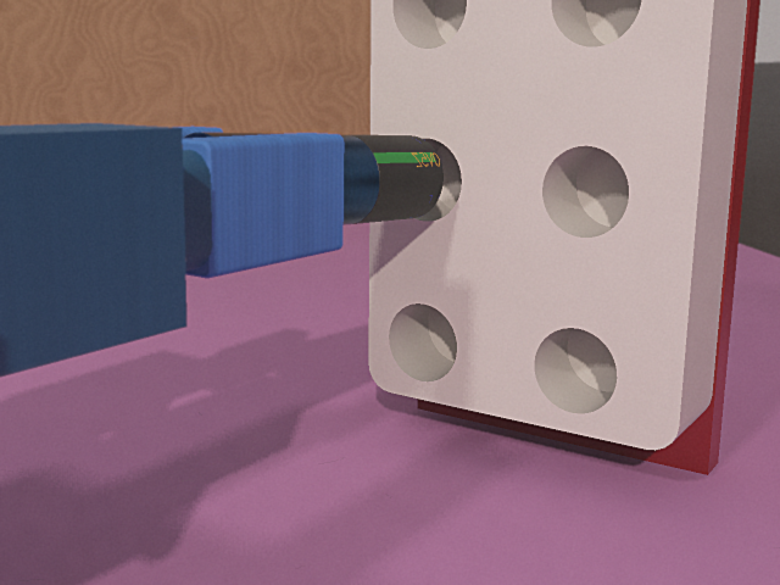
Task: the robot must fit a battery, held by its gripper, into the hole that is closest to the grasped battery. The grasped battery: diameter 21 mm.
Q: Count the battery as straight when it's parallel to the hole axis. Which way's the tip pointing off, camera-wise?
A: Toward the camera.
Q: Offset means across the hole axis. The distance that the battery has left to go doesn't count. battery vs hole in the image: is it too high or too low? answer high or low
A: high
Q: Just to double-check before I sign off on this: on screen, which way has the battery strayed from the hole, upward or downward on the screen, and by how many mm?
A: Upward, 1.3 mm
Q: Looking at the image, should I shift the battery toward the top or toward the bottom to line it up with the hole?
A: Shift it toward the bottom of the image.
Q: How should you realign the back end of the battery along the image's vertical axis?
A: Tilt it down
